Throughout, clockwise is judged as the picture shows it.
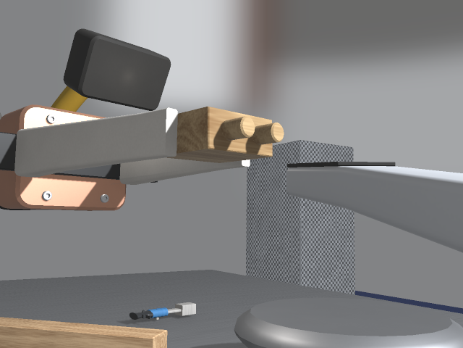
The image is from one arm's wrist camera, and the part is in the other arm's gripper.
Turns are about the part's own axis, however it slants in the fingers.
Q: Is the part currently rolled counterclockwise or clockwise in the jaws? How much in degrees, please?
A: Counterclockwise, 1.4°
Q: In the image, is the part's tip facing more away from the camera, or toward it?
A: Toward
